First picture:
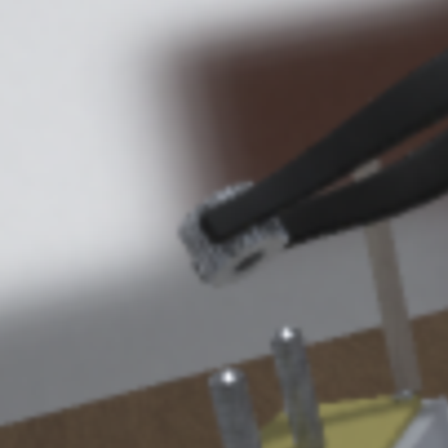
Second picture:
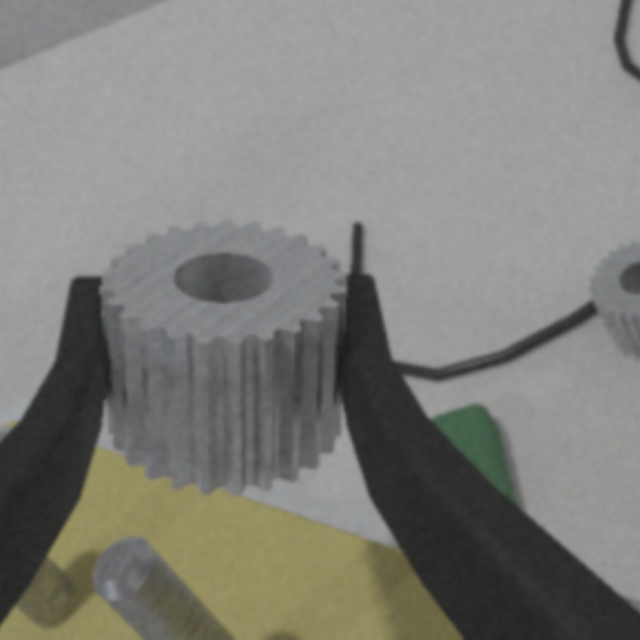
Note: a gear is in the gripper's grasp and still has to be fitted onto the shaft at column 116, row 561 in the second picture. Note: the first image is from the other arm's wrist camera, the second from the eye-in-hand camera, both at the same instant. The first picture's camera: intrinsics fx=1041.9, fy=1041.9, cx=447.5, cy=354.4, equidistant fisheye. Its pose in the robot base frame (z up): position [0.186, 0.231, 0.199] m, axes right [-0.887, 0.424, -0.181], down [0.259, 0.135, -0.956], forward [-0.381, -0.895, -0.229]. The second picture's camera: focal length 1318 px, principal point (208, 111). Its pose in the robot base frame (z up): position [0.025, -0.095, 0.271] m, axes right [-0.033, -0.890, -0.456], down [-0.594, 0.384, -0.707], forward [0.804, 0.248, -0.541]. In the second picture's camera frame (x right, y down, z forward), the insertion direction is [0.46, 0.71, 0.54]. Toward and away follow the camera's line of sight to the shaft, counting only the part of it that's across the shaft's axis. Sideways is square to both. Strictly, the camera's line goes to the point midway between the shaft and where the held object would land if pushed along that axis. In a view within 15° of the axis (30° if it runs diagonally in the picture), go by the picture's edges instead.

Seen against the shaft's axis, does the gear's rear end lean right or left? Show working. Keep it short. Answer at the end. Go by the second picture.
Leading end at (224, 419)
10 mm back along its center line: (224, 341)
If it were straight, that would be at (182, 364)
The difference has a component of 47.5 px right
At about 9.5 px/mm, that's 47.5 / 9.5 = 5.0 mm
Its rear end leans asin(5.0 / 10) = 30° that way, so its leading end points left
So: Right
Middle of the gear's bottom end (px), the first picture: (249, 261)
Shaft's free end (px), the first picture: (284, 329)
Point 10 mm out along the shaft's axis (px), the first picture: (276, 291)
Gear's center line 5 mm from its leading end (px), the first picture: (239, 247)
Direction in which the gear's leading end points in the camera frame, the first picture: [0.56, 0.82, -0.10]
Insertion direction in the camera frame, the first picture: [0.18, 0.96, 0.23]
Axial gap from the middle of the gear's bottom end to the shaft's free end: 16.6 mm
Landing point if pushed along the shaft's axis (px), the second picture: (289, 502)
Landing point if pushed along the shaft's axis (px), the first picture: (261, 320)

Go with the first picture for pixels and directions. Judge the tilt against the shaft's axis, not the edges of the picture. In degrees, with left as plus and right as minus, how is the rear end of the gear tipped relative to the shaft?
+20°

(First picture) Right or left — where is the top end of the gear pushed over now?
It is pushed over to the left.

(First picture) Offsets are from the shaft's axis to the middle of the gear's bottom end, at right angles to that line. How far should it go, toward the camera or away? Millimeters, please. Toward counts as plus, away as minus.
+22.3 mm

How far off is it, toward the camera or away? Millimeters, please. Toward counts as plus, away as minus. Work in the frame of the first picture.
-22.3 mm
